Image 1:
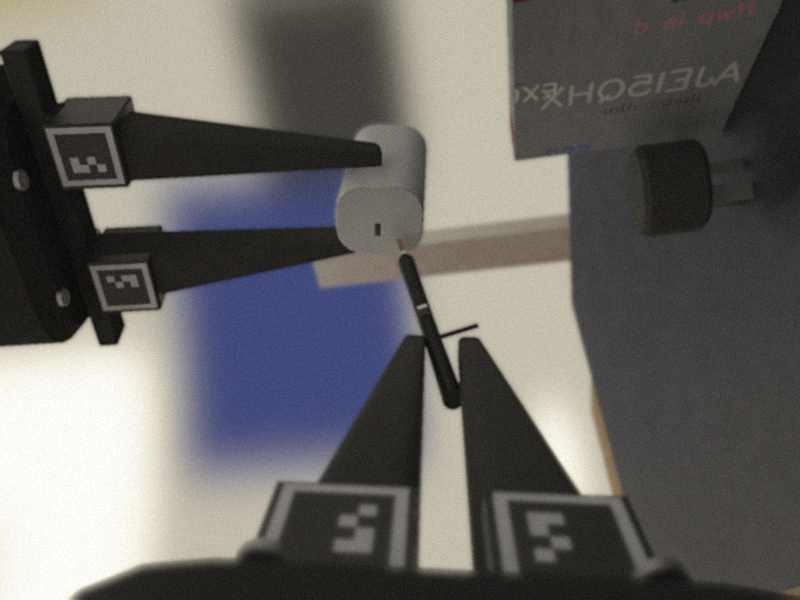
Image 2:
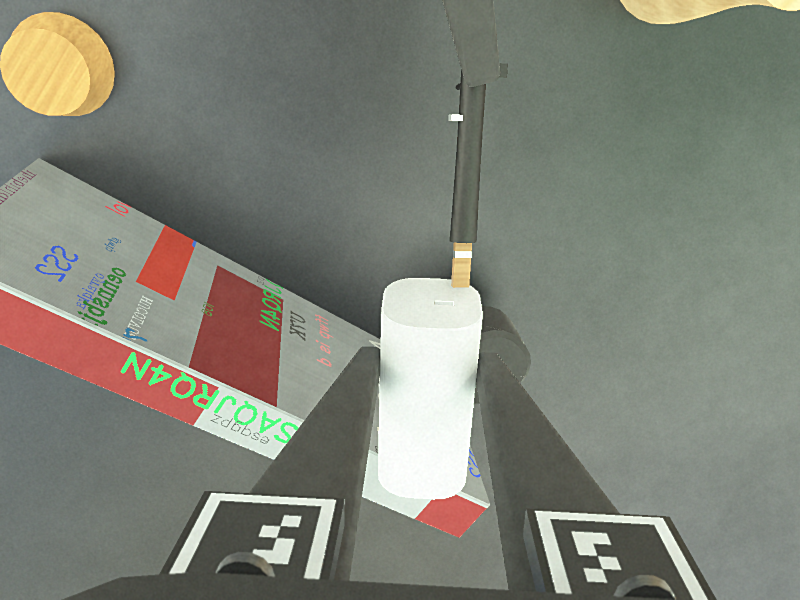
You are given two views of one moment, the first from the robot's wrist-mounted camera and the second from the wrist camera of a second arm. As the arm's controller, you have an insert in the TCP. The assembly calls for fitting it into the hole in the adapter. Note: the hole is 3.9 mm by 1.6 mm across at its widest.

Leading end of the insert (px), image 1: [400, 243]
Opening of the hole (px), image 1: [377, 230]
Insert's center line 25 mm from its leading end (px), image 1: [417, 296]
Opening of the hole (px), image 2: [444, 302]
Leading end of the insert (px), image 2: [460, 286]
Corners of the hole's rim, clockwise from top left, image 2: [434, 300], [453, 301], [453, 305], [434, 304]
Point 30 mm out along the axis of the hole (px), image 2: [454, 161]
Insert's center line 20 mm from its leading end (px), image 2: [466, 193]
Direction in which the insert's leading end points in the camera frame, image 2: [-0.04, 0.97, 0.25]
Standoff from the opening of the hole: 0.10 cm
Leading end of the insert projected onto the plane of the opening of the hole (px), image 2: [459, 290]
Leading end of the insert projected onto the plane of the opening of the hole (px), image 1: [400, 242]
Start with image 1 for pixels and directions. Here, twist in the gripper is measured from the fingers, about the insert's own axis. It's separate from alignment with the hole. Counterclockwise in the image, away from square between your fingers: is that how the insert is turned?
Yes
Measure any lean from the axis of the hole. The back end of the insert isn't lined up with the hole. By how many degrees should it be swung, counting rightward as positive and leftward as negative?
-13°
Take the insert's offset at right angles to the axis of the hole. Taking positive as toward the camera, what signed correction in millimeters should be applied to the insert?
+2.7 mm
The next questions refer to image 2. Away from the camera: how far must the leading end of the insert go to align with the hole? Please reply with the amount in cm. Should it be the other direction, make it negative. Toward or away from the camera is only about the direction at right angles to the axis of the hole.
-0.62
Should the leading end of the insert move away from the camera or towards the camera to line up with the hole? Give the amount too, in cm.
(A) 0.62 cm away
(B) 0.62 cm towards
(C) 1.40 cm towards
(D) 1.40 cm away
B
